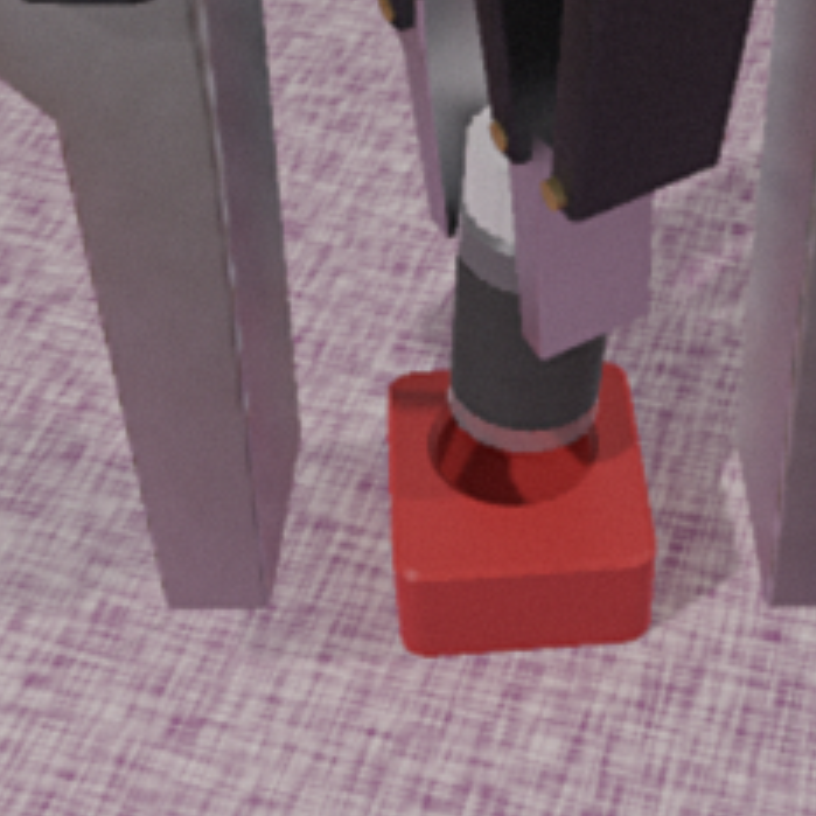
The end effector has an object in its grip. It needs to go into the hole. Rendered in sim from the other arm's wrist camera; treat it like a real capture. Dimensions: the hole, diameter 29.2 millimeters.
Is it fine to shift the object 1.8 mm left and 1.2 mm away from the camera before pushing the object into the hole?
Not yet. Tilt the object's top 4 degrees left and 4 degrees toward the camera, pivoting on its lower end. Then make that move, and guide it straight in.

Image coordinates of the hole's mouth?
(513, 442)

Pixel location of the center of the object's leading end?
(522, 408)

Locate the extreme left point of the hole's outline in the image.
(435, 443)

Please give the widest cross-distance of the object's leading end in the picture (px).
126 px

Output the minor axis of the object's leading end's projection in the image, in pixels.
85 px

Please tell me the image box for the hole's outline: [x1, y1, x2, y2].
[436, 387, 590, 500]

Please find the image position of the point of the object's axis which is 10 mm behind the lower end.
(526, 367)

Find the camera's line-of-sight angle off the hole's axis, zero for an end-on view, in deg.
43 degrees

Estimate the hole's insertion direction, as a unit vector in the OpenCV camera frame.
[-0.02, 0.68, 0.73]

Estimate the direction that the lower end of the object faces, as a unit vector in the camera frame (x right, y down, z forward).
[-0.10, 0.72, 0.68]

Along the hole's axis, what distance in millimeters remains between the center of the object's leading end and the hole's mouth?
10.4 mm

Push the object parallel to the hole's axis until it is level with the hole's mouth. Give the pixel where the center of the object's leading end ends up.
(522, 446)

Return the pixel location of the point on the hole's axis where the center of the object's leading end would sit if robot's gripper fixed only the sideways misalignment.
(512, 403)
